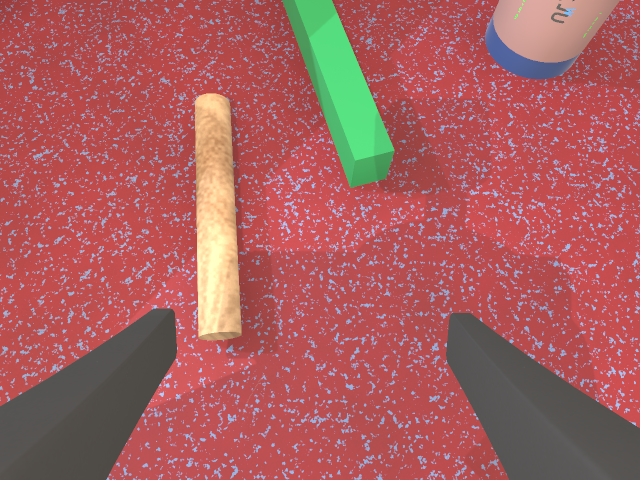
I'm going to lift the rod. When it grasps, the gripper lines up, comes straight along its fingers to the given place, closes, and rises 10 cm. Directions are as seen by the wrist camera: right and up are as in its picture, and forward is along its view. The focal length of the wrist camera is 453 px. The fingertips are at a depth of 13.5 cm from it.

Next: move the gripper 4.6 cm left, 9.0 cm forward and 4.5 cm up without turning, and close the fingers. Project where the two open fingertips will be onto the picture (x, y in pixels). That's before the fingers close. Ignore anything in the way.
(140, 204) and (304, 207)

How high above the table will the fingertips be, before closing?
3.0 cm

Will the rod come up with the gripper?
No
